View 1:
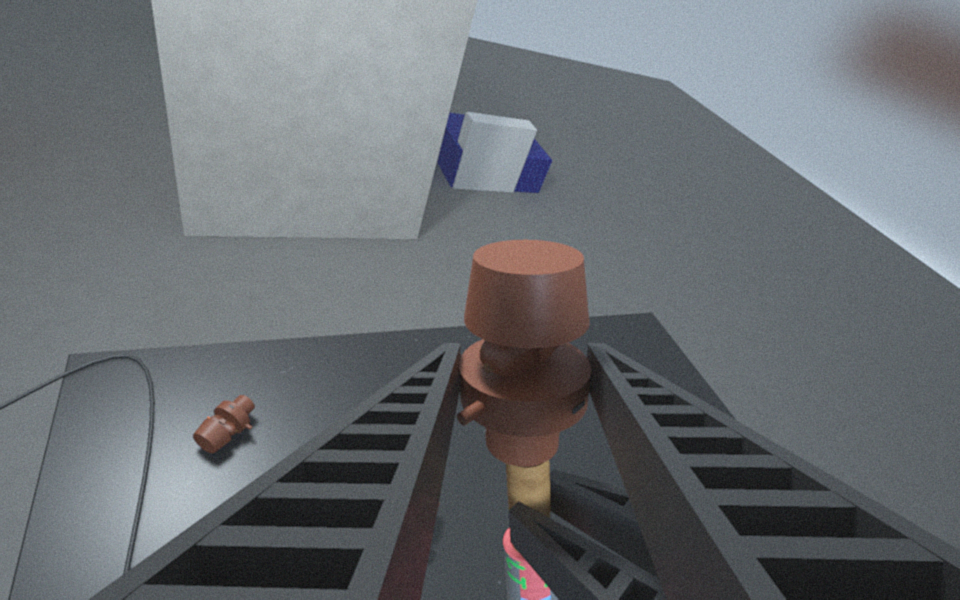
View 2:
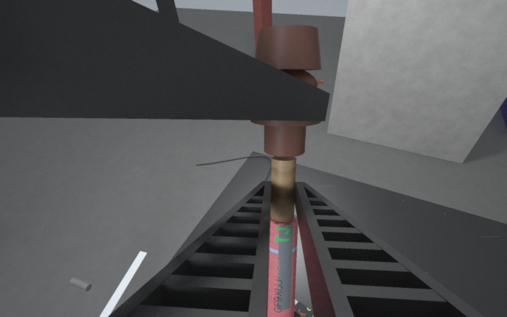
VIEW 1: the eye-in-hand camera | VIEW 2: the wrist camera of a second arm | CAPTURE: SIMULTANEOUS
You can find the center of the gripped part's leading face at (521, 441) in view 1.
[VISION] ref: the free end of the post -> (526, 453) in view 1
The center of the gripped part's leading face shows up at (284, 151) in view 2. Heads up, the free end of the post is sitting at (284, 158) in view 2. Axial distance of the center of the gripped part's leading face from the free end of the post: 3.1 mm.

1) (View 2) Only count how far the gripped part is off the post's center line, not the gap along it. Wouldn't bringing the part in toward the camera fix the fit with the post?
Yes
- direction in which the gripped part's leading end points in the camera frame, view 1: [0.01, 0.92, 0.40]
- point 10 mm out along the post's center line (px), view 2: (284, 138)
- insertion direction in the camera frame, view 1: [0.07, 0.94, 0.34]
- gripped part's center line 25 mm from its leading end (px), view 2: (285, 100)
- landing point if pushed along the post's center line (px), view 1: (522, 450)
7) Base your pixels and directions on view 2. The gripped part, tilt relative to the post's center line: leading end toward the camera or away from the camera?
away
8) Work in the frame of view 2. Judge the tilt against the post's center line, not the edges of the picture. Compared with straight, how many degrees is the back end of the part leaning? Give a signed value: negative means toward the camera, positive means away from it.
-5.0°
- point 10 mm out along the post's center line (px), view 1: (525, 423)
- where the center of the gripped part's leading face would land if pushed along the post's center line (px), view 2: (284, 157)
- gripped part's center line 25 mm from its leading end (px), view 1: (524, 365)
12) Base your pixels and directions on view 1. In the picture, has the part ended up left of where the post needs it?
Yes
